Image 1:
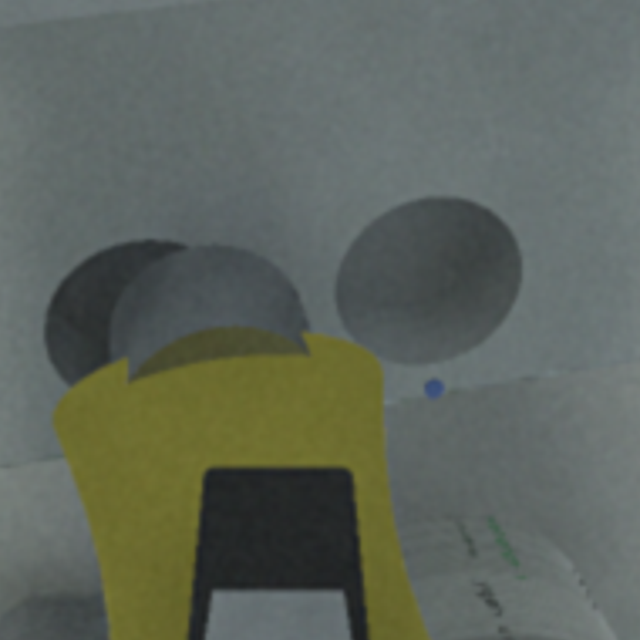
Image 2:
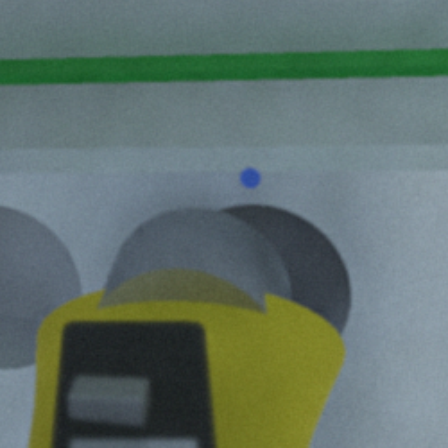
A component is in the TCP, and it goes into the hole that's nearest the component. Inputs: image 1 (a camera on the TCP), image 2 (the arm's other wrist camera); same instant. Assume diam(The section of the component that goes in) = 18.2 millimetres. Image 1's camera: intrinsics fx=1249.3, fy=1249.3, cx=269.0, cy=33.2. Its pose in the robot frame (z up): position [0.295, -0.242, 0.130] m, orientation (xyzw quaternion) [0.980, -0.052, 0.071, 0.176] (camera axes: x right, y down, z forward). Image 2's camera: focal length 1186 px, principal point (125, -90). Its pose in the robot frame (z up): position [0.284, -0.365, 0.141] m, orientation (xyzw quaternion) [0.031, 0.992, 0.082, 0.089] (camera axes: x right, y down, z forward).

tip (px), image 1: (206, 327)
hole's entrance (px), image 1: (144, 327)
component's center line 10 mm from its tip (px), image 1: (219, 392)
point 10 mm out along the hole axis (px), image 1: (152, 392)
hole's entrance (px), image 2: (257, 291)
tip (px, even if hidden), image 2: (200, 289)
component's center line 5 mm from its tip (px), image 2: (194, 314)
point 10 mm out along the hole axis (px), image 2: (250, 343)
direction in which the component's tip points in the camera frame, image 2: [0.17, -0.17, 0.97]
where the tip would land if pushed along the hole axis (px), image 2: (201, 286)
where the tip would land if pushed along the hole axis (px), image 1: (205, 322)
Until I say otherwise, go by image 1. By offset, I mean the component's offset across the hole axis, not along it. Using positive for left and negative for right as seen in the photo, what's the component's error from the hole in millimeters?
-5.6 mm
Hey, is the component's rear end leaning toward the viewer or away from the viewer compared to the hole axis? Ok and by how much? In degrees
0 deg
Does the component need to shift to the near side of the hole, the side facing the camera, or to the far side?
near
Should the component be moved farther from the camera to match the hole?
No
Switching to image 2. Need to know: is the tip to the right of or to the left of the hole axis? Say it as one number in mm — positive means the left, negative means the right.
+5.6
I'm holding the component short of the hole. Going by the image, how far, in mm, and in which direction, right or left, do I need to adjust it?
5.6 mm, right
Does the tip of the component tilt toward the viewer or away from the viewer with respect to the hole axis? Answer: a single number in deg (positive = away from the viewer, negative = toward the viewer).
0
